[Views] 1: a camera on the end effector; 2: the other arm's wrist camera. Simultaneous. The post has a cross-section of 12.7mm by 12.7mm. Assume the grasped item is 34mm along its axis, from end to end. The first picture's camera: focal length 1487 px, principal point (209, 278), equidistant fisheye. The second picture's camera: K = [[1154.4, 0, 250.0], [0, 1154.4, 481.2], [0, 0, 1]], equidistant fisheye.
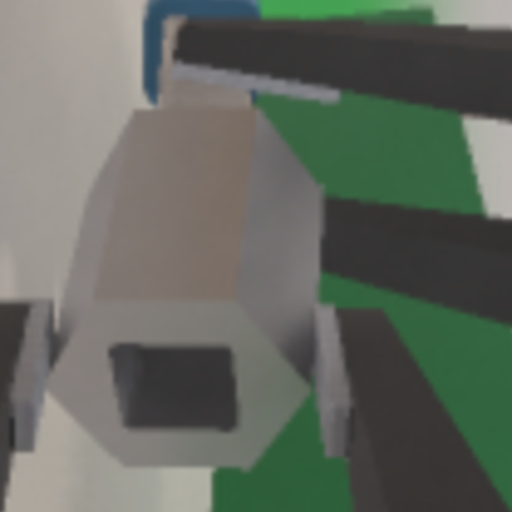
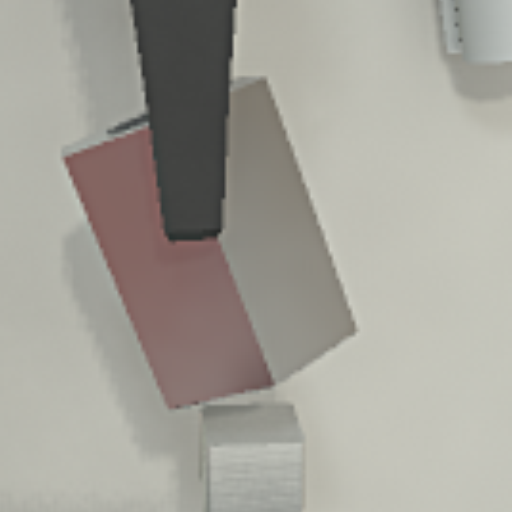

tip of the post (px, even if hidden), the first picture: (204, 168)
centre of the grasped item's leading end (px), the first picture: (204, 190)
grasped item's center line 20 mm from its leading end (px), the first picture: (188, 302)
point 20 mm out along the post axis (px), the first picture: (205, 221)
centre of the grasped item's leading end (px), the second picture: (253, 357)
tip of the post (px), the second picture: (251, 423)
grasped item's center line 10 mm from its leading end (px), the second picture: (226, 286)
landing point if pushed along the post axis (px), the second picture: (252, 423)
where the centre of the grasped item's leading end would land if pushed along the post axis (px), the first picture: (204, 167)

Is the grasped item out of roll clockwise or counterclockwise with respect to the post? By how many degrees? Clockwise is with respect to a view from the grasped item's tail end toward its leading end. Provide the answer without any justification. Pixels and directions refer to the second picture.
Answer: 5 deg counterclockwise

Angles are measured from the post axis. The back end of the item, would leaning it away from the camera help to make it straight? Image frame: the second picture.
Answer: No

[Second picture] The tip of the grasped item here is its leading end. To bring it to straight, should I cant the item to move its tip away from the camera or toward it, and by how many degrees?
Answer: Tip away from the camera, 3°

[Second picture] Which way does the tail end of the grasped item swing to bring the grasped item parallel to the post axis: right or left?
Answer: right

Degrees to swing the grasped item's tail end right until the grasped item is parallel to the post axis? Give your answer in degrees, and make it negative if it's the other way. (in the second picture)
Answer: 21

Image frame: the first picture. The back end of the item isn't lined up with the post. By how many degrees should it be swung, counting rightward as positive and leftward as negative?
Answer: +6°
